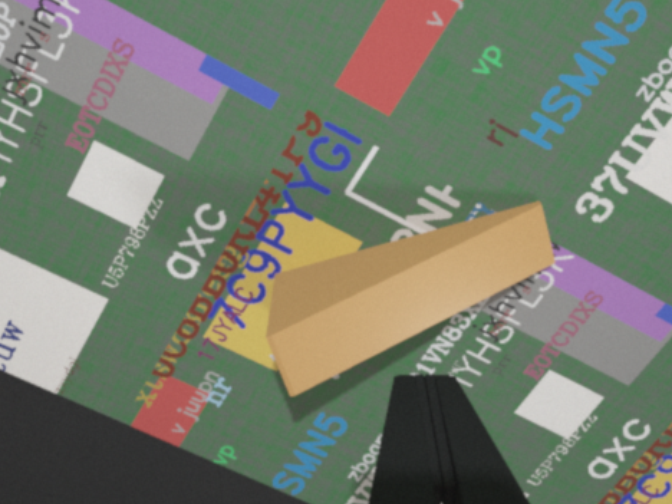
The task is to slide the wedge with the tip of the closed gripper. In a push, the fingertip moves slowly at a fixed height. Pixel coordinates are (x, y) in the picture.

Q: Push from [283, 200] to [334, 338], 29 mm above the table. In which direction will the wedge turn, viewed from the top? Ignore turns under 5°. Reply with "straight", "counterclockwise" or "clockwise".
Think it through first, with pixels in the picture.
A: In the picture, it goes mostly down.
The center of mass is at [377, 296]. Projected to the push's height, it's at [379, 317].
The push's line passes left of the center of mass.
Pushing down, left of the center of mass, turns it counterclockwise.
Answer: counterclockwise
